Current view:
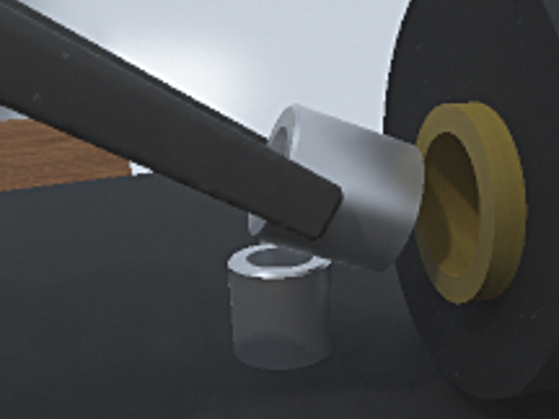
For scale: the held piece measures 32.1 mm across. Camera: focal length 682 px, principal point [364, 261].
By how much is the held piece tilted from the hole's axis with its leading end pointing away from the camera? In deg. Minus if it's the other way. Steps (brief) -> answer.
If it were straight, the held piece would be seen about 71° from end-on
It's seen about 68° from end-on
Its tail end leans 71 - 68 = 3° toward the camera, so its leading end points away from the camera
Final answer: 3
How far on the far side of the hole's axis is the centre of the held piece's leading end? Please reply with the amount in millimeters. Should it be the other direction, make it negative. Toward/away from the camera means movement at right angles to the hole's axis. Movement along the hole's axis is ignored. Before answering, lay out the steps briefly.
Leading end at [391, 208], hole at [447, 205]
Gap along the axis ≈ 9.7 mm
Pushed straight in, it lands at [428, 205]
Its miss has a component of 19.1 px away from the camera
Scale that way ≈ 1.67 px/mm
Offset = 19.1 / 1.67 = 11.4 mm
Final answer: 11.4
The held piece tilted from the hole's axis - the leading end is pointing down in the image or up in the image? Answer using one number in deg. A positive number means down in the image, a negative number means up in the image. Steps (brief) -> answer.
Leading end at [391, 208]
10 mm back along its center line: [353, 196]
If it were straight, that would be at [351, 211]
The difference has a component of 14.7 px up in the image
At about 4.23 px/mm, that's 14.7 / 4.23 = 3.5 mm
Its tail end leans asin(3.5 / 10) = 20° that way, so its leading end points down in the image
Final answer: 20
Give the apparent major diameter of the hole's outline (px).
145 px
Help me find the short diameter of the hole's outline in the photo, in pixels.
59 px
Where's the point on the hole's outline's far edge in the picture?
[420, 207]
